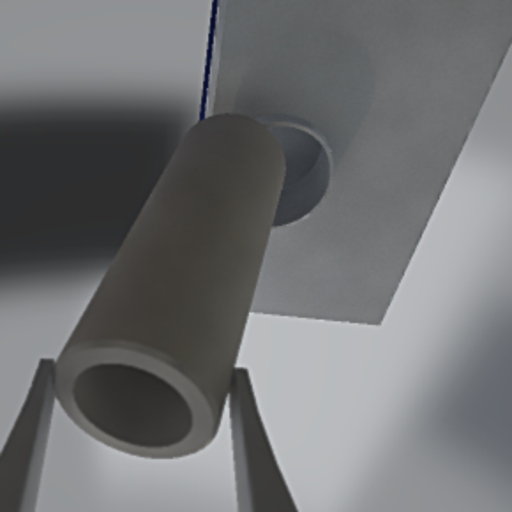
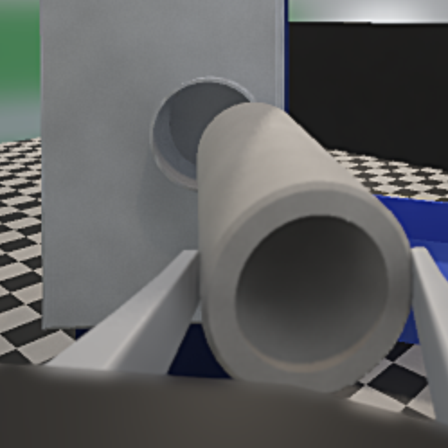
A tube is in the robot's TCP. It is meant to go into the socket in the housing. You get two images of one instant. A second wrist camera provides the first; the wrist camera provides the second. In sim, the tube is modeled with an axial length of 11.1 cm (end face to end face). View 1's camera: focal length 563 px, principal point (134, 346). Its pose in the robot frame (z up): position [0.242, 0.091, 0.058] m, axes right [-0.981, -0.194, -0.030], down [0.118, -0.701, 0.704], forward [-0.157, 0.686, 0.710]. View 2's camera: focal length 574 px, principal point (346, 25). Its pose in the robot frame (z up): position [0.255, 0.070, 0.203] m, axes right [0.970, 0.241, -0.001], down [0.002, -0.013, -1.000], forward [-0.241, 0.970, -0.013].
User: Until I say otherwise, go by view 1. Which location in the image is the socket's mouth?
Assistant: (272, 179)
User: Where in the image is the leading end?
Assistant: (228, 168)
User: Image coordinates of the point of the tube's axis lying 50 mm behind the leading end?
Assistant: (195, 250)
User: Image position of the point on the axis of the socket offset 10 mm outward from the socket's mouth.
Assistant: (274, 194)
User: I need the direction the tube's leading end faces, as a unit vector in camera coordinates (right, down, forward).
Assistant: [0.30, -0.68, 0.67]
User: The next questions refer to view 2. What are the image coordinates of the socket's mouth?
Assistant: (207, 135)
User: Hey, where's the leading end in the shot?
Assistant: (252, 155)
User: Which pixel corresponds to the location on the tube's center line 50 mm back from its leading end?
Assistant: (269, 194)
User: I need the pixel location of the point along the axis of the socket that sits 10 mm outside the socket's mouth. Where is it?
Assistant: (202, 141)
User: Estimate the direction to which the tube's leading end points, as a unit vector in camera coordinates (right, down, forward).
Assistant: [-0.26, 0.00, 0.97]
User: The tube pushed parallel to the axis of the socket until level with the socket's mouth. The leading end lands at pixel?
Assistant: (253, 151)
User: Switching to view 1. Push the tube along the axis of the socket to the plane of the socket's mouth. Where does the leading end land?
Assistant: (229, 160)
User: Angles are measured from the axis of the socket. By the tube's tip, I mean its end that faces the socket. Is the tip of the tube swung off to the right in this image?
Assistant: Yes.
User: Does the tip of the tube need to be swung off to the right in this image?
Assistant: No.
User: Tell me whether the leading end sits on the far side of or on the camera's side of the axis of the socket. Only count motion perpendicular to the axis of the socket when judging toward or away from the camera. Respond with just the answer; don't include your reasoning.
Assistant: camera's side
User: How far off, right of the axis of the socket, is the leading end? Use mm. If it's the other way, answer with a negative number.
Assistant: -15.0
